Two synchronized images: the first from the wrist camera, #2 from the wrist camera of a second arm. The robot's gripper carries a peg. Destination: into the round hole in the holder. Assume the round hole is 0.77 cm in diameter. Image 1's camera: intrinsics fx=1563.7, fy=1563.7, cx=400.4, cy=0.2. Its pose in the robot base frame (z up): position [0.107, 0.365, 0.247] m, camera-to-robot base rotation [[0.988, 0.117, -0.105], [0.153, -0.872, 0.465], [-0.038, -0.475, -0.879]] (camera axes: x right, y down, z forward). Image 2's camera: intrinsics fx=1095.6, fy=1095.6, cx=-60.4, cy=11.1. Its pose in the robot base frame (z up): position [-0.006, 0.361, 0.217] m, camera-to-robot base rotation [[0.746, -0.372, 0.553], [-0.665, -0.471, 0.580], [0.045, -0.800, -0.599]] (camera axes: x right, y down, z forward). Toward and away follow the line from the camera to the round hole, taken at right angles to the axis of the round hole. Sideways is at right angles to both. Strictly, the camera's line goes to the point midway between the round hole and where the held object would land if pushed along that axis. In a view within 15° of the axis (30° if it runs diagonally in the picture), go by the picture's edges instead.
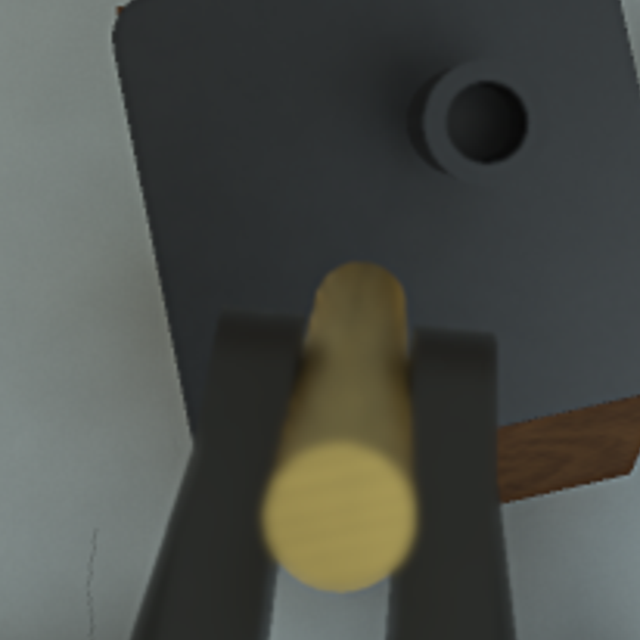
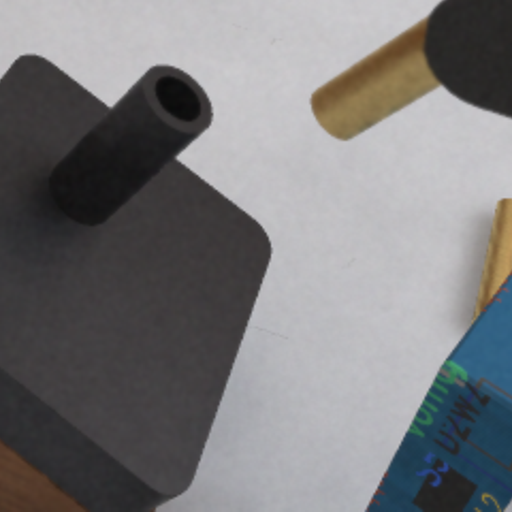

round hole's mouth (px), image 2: (178, 98)
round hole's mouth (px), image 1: (487, 122)
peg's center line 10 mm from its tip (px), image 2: (398, 73)
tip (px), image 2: (334, 113)
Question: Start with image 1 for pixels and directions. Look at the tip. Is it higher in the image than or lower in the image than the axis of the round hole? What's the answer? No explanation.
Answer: lower
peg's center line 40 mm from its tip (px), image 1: (343, 479)
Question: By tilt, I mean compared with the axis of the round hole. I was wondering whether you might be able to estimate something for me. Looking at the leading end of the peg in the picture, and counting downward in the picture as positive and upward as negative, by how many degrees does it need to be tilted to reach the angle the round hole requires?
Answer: +5°
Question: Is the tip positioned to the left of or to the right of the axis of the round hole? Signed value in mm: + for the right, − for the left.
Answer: -12.4
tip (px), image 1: (360, 307)
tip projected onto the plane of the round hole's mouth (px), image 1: (352, 274)
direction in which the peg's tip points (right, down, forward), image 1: [0.00, -0.02, 1.00]
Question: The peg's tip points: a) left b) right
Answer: b
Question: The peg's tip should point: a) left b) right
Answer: a
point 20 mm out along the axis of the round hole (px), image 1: (514, 122)
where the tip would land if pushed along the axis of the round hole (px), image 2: (210, 214)
